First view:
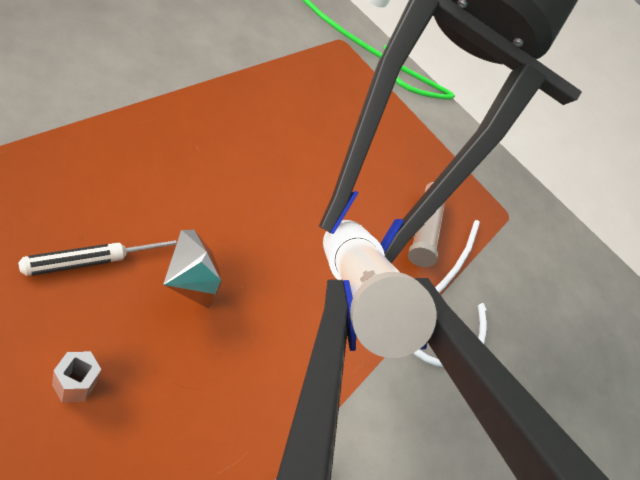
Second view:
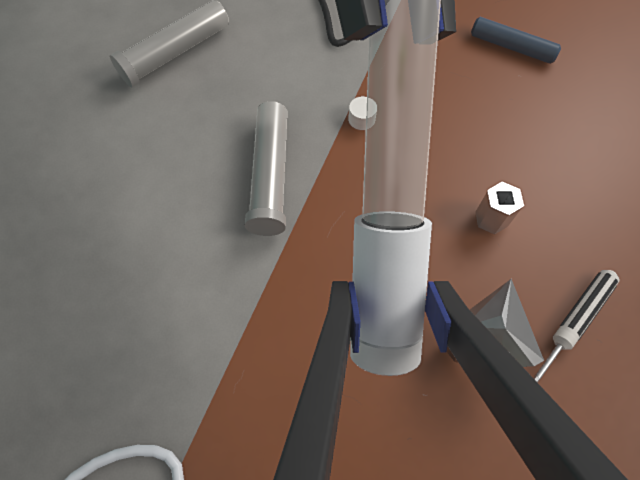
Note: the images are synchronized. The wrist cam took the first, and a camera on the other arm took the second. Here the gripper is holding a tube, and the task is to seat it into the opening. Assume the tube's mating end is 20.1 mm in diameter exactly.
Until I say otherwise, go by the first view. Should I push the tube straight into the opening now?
Yes. It's lined up and straight, so guide it straight in.
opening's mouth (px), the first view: (357, 260)
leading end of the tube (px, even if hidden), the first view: (357, 260)
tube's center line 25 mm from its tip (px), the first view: (364, 271)
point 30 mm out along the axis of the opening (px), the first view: (366, 274)
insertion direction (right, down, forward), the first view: [-0.05, -0.15, 0.99]
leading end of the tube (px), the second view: (392, 220)
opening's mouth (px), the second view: (392, 221)
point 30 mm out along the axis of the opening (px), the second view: (397, 129)
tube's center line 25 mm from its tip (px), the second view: (397, 144)
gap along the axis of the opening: 0.2 mm
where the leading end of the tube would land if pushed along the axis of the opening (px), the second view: (392, 221)
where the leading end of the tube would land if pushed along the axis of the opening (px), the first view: (357, 260)
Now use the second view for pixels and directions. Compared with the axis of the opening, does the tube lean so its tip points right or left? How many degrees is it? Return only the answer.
0°
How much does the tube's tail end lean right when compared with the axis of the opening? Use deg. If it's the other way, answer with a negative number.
0
